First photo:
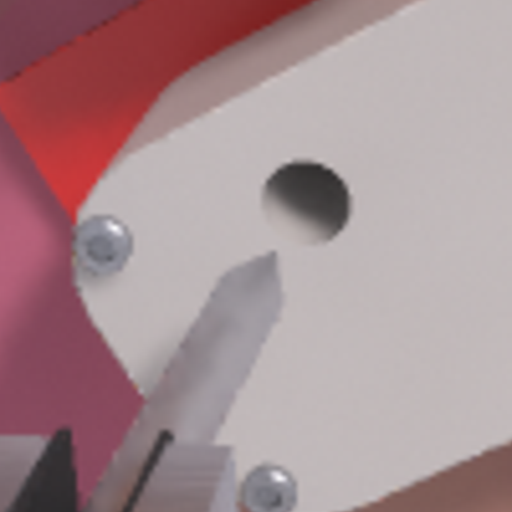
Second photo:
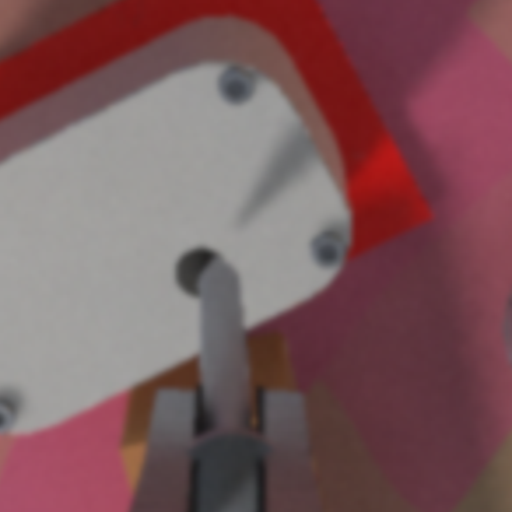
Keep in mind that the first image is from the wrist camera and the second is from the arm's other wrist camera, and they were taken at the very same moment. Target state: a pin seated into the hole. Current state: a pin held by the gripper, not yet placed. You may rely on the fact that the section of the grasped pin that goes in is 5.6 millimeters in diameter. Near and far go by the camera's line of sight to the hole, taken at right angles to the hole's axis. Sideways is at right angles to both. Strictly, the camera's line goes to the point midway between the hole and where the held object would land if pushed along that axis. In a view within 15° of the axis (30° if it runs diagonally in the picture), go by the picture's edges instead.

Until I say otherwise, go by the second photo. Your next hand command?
Tilt the pin's tail end 2° left, pivoting on its tip. Shift the pin 2.2 mm left and 3.6 mm away from the camera. Then push it straight in.
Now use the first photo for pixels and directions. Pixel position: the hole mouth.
(306, 203)
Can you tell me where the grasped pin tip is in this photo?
(273, 255)
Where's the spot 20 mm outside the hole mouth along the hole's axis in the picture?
(260, 304)
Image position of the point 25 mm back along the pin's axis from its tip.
(195, 394)
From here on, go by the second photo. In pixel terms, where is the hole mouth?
(201, 272)
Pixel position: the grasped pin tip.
(218, 258)
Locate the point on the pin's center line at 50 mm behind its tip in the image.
(228, 450)
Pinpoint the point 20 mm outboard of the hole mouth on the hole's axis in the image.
(196, 338)
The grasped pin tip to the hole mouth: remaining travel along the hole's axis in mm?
2.9 mm
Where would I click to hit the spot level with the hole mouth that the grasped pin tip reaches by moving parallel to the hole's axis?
(218, 249)
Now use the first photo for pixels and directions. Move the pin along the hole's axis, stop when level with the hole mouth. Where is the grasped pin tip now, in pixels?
(279, 241)
